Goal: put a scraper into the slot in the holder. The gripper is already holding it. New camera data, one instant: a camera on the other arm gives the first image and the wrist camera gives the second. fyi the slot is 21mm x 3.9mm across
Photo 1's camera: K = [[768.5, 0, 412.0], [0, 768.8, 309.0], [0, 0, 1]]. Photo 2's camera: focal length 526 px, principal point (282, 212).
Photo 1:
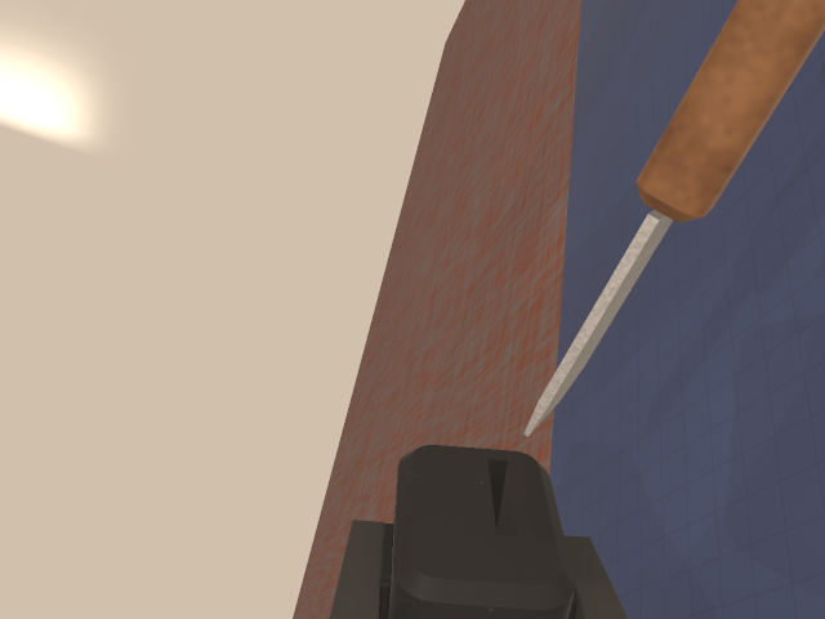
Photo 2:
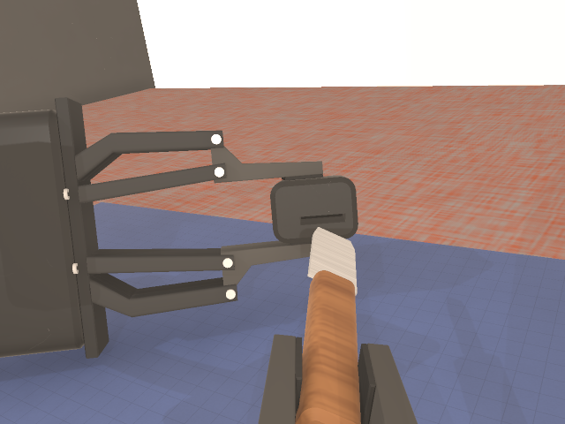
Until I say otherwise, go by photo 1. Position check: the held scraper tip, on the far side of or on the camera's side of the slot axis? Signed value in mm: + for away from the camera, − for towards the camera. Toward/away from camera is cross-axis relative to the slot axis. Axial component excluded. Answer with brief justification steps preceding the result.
Tip at (542, 417), slot at (502, 495)
Gap along the axis ≈ 14.3 mm
Pushed straight in, it lands at (530, 483)
Its miss has a component of 17.5 px away from the camera
Scale that way ≈ 3.42 px/mm
Offset = 17.5 / 3.42 = 5.1 mm
Answer: 5.1

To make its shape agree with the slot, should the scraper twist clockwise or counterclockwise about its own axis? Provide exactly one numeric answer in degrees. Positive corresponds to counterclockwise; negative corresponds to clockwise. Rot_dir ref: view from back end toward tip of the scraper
30

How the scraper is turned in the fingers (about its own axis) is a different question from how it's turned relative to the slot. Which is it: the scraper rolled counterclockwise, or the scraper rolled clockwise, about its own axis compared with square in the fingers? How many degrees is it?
clockwise, 18°

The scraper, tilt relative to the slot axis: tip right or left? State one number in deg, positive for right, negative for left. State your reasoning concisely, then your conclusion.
Tip at (542, 417)
50 mm back along its center line: (694, 161)
If it were straight, that would be at (594, 131)
The difference has a component of 104.5 px right
At about 7.08 px/mm, that's 104.5 / 7.08 = 14.8 mm
Its back end leans asin(14.8 / 50) = 17° that way, so its tip points left
Answer: -17

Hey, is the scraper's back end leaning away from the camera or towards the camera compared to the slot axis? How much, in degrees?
towards, 1°

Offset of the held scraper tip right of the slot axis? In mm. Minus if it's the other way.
4.4

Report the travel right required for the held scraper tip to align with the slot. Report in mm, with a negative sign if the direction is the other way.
-4.4

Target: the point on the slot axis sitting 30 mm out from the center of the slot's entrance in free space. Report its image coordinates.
(527, 346)

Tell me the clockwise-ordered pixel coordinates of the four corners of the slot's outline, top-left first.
(487, 458), (508, 460), (520, 537), (496, 535)

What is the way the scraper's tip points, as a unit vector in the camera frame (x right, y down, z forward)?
[-0.36, 0.80, 0.47]

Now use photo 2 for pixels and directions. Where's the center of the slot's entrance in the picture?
(322, 219)

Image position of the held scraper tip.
(334, 234)

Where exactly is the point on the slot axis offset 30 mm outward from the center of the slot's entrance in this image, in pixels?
(324, 227)

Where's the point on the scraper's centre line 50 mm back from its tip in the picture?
(332, 295)

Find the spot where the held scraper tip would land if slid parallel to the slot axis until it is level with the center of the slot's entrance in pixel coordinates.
(332, 230)

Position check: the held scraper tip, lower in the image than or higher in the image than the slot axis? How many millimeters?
lower, 5.0 mm

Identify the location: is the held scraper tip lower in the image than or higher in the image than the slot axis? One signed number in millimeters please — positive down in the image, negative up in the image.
5.0
